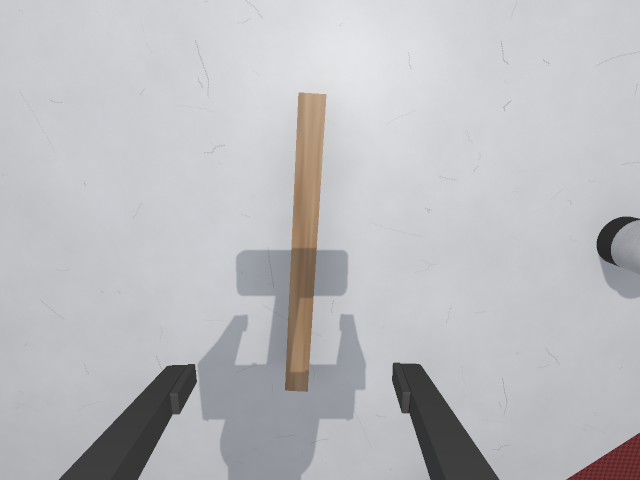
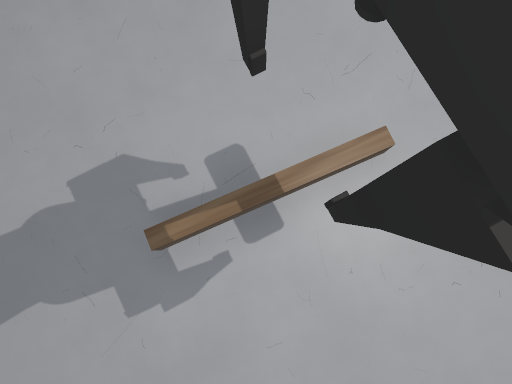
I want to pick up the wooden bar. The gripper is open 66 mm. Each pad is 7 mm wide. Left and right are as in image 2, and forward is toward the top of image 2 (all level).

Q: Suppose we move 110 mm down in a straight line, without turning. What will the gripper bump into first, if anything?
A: Nothing
